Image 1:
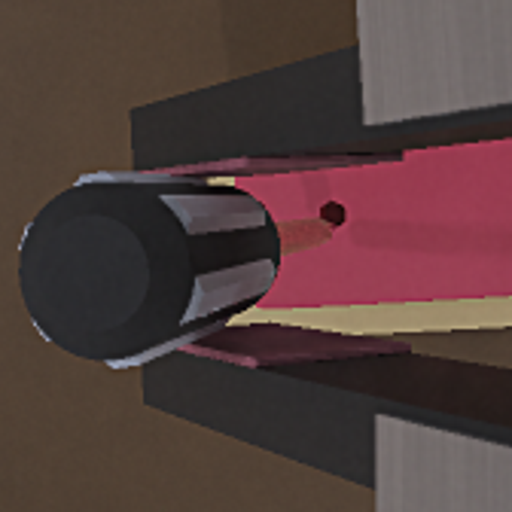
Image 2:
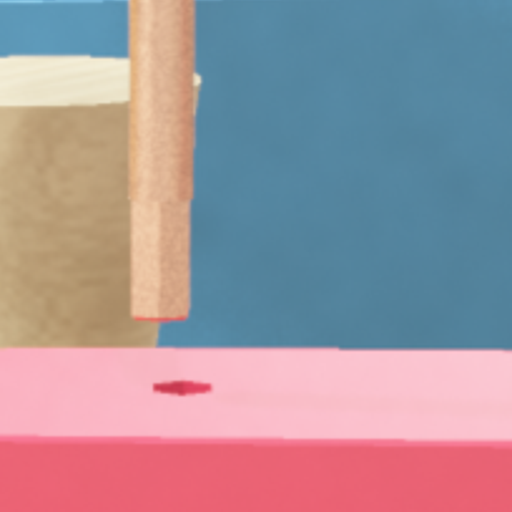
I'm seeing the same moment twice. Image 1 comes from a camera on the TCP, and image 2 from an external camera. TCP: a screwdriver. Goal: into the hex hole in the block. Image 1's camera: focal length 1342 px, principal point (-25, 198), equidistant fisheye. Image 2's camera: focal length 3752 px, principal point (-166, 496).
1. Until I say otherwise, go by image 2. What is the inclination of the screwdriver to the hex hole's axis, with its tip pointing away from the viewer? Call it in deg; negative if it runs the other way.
-6
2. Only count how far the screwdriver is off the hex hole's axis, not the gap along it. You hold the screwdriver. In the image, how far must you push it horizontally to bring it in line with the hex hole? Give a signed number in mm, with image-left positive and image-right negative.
-1.9 mm
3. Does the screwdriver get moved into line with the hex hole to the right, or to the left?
right
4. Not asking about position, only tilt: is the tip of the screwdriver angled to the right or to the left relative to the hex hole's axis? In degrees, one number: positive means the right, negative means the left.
0
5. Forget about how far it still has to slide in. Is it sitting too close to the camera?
Yes
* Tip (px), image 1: (319, 231)
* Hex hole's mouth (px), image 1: (332, 215)
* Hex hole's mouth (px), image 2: (182, 387)
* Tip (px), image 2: (160, 318)
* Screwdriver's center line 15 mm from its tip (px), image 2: (161, 138)
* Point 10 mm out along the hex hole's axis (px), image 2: (183, 271)
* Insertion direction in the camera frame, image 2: [0.02, 0.97, 0.26]
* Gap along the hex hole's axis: 6.5 mm
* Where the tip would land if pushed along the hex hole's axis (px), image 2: (159, 393)
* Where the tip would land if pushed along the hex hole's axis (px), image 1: (324, 227)
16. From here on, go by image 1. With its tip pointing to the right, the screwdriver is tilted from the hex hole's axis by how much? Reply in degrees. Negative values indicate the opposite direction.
+1
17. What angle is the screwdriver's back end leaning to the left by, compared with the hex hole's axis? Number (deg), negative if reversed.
+1
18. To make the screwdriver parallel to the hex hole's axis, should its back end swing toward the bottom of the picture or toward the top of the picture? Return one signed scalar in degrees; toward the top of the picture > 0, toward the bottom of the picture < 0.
-6
